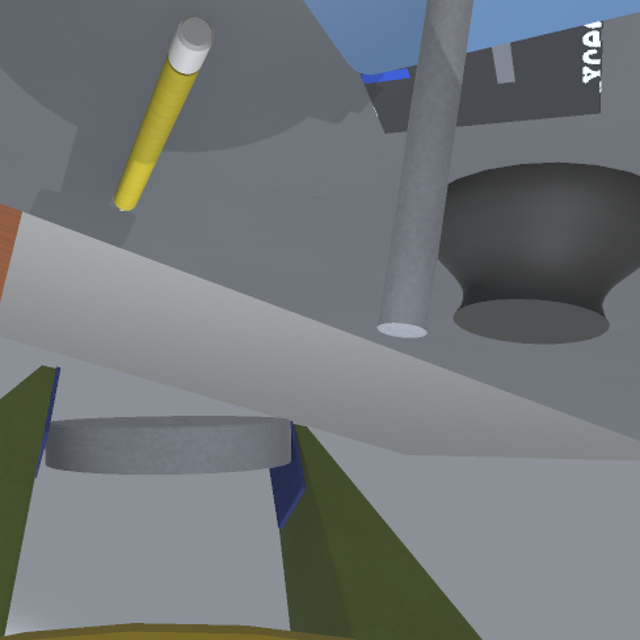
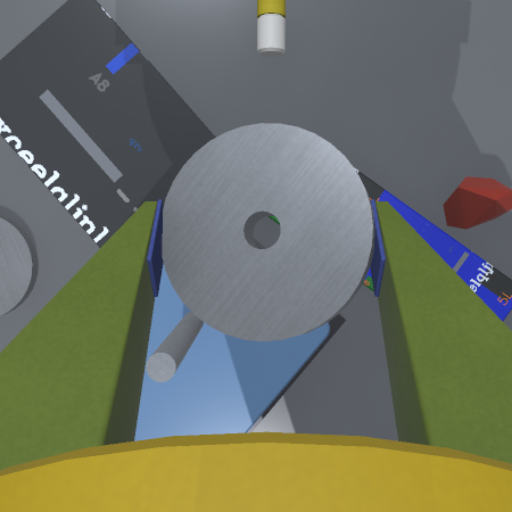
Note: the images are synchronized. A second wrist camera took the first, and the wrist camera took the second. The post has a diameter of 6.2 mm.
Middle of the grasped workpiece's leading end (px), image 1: (167, 420)
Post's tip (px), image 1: (401, 330)
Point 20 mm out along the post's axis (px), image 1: (379, 483)
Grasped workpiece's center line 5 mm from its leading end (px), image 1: (167, 452)
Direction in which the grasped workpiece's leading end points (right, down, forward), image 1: [-0.01, -1.00, 0.01]
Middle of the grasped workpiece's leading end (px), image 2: (270, 233)
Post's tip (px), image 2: (160, 367)
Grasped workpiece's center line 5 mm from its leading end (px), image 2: (263, 231)
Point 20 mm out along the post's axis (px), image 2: (142, 393)
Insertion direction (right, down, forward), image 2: [0.00, -0.02, 1.00]
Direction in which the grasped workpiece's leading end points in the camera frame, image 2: [0.24, 0.11, 0.97]
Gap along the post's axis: 14.5 mm
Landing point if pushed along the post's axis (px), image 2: (270, 232)
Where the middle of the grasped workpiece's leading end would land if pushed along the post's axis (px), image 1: (184, 332)

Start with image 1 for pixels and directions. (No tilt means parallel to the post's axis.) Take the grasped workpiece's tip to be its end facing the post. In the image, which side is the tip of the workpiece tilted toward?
Left

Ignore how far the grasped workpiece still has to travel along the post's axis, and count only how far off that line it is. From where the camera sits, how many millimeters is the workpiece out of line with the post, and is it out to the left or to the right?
30.3 mm, to the left

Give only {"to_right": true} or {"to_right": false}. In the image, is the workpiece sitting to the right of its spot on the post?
{"to_right": false}

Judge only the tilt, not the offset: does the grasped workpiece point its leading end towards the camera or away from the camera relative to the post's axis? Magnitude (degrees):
Towards, 11 deg

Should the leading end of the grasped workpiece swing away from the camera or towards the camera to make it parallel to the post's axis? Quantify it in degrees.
Away, 11 deg

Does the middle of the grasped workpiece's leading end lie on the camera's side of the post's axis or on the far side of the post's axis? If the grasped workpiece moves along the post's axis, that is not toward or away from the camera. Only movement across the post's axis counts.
Far side

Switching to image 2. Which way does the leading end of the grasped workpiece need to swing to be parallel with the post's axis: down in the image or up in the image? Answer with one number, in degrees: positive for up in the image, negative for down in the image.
7

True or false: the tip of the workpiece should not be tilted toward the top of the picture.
False
